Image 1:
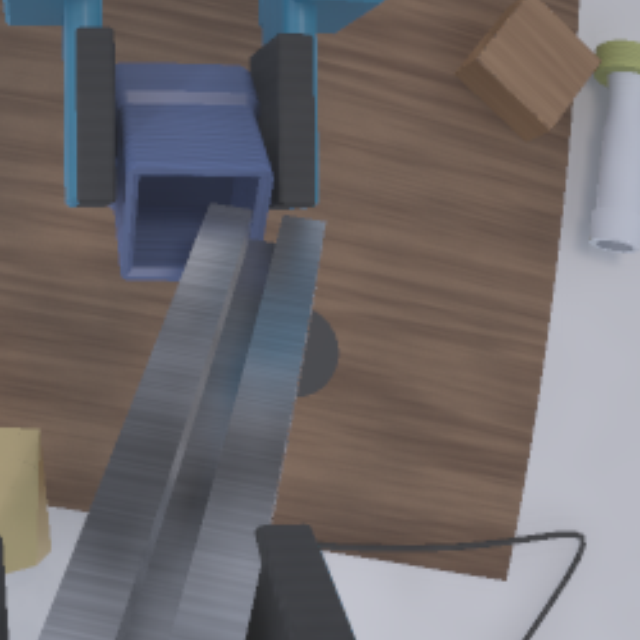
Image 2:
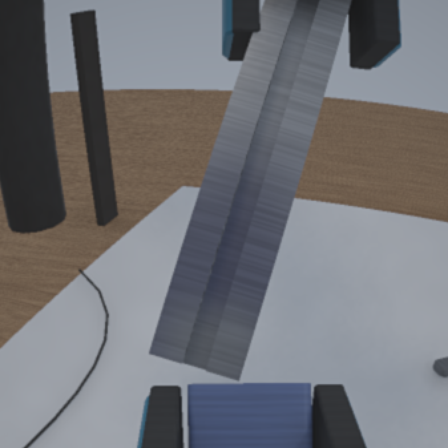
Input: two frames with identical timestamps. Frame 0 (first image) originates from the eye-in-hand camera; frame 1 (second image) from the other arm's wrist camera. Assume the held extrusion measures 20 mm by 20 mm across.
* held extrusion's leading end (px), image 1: [261, 263]
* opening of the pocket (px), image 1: [195, 227]
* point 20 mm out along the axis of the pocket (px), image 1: [208, 302]
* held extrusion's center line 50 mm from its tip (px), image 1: [215, 430]
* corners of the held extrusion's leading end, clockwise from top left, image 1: [210, 203], [326, 221], [310, 321], [201, 302]
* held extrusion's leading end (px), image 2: [195, 366]
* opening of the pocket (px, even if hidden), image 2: [246, 390]
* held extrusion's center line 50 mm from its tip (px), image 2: [257, 163]
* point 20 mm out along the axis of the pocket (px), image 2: [244, 303]
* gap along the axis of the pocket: 6 mm
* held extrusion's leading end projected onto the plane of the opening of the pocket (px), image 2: [195, 392]
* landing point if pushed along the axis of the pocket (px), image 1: [256, 241]

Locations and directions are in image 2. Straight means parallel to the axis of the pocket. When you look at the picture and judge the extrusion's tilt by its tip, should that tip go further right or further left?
The tip should go further right.

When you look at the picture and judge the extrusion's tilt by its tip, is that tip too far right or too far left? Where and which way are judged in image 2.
The tip is too far left.

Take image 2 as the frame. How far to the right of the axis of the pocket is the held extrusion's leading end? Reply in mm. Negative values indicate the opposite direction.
-11

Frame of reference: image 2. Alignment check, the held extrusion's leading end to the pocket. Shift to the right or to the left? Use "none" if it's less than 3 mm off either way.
right

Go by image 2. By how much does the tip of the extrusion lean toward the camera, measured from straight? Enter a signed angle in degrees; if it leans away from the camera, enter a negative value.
-11°

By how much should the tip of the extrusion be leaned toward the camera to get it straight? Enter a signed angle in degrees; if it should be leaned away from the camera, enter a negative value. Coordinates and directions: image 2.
11°

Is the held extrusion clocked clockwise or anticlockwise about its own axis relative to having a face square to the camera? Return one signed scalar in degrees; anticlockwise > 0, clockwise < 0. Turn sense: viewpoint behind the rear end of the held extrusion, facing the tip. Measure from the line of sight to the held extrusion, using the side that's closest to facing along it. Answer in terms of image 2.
-1

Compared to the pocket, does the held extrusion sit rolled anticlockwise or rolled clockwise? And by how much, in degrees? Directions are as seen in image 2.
anticlockwise, 1 deg

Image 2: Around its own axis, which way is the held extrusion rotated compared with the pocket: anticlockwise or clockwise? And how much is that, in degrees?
anticlockwise, 1 deg

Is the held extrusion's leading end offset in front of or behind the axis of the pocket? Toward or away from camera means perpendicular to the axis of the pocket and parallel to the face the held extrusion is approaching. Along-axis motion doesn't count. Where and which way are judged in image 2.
behind

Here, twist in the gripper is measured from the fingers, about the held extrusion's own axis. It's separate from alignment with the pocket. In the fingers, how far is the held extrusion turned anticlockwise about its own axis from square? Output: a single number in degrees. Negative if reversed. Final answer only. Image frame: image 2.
-2
